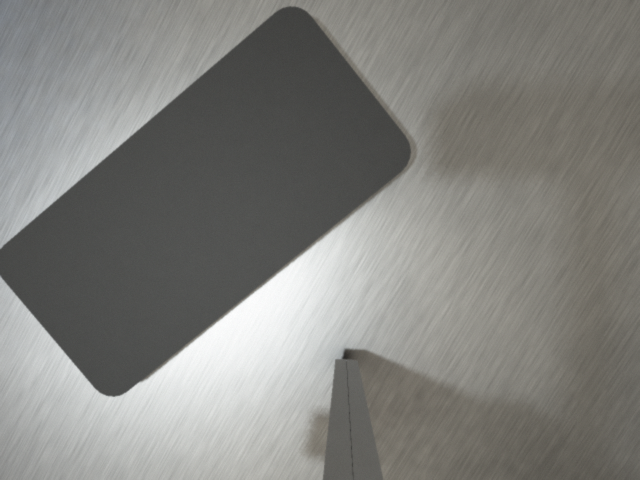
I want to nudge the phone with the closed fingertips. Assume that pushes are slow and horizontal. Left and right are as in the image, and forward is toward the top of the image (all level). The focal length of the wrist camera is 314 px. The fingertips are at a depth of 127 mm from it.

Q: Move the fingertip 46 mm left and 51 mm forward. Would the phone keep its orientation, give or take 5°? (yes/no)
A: yes

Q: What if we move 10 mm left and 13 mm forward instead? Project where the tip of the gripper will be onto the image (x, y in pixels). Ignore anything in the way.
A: (321, 334)

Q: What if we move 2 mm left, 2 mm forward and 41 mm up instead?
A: (347, 426)
